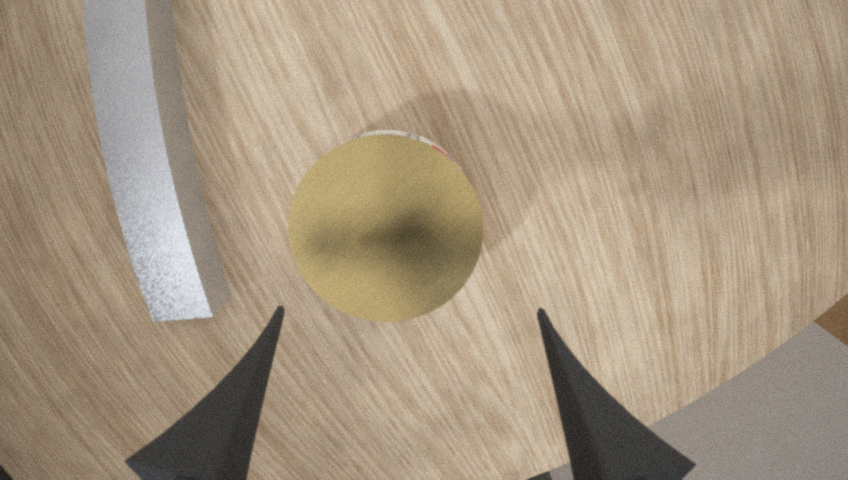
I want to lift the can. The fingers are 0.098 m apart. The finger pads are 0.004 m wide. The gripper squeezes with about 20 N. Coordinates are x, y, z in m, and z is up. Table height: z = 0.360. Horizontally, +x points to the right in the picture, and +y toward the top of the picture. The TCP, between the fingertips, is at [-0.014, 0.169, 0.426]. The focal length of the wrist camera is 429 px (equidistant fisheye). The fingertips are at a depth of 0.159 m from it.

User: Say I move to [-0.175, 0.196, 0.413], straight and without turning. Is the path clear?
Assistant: Yes

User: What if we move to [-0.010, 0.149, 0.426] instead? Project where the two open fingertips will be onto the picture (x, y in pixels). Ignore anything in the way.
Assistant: [300, 351] and [540, 352]

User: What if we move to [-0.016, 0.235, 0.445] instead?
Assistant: [238, 140] and [564, 143]

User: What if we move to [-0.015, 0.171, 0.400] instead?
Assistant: [297, 276] and [520, 278]

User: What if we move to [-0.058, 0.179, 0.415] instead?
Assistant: [193, 270] and [423, 276]
